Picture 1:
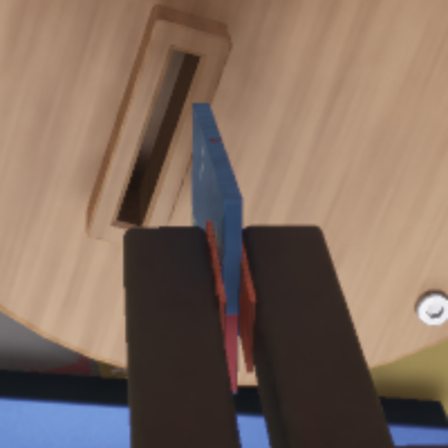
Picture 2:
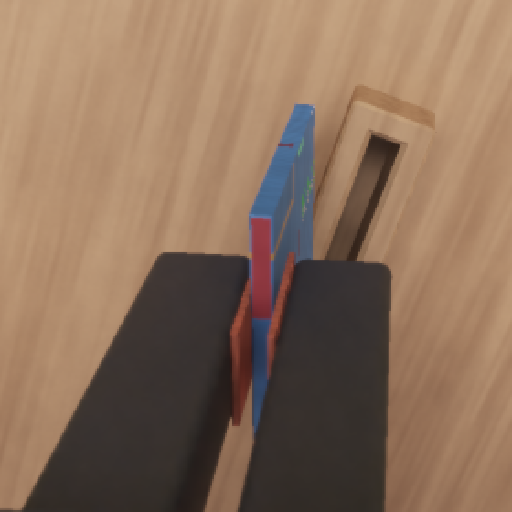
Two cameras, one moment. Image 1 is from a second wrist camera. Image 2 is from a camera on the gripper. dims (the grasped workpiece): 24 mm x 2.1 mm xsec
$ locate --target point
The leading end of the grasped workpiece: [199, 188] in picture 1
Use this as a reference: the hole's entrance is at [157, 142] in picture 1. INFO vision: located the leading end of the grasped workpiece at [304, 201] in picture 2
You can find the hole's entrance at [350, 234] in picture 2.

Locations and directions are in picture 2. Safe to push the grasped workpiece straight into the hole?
No. Twist the grasped workpiece 17 degrees clockwise, as seen from its rear end. Shift the grasped workpiece 6.2 mm right and 4.3 mm away from the camera. Then slide it straight in.
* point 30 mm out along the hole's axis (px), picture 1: [171, 243]
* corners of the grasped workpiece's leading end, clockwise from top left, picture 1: [192, 102], [209, 102], [205, 269], [190, 269]
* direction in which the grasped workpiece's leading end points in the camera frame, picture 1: [-0.05, -0.40, 0.92]
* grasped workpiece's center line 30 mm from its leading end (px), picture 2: [265, 324]
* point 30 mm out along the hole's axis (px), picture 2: [334, 352]
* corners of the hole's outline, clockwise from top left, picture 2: [371, 135], [400, 146], [331, 324], [304, 315]
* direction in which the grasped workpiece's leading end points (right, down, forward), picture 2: [-0.03, -0.47, 0.88]
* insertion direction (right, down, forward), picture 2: [-0.05, -0.46, 0.89]
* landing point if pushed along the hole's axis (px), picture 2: [307, 191]
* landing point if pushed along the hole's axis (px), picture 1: [197, 177]

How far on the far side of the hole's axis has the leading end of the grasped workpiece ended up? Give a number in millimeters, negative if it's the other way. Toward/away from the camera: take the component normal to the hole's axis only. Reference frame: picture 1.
6.1
